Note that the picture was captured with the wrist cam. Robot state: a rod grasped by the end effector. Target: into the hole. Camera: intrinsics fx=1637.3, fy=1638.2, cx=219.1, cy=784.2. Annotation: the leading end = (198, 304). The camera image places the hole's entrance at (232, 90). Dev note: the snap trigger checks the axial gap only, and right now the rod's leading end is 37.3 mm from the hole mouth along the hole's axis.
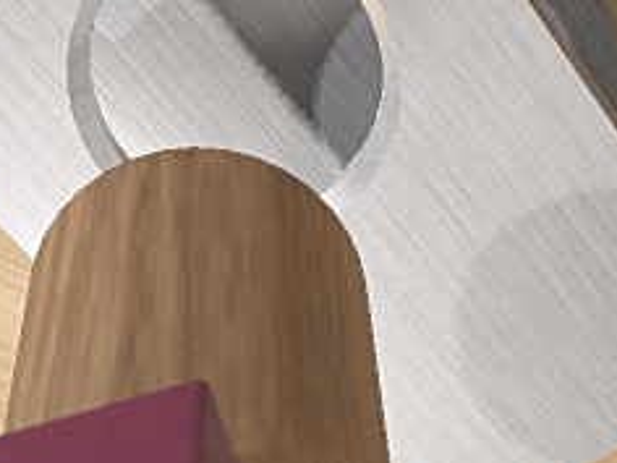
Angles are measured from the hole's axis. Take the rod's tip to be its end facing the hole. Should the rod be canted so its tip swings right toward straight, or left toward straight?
Right
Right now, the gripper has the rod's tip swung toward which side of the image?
Left
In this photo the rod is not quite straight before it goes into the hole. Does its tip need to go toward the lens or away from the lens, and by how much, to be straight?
Toward the lens, 6°
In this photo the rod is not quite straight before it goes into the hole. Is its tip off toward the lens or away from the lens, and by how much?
Away from the lens, 6°
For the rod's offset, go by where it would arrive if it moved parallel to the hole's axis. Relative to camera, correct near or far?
Near
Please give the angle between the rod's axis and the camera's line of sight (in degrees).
28
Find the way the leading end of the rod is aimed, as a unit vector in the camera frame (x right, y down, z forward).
[0.00, -0.70, 0.72]
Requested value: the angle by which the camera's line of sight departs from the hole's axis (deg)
27
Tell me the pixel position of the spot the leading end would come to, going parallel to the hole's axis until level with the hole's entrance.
(238, 112)
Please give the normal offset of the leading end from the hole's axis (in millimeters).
2.5
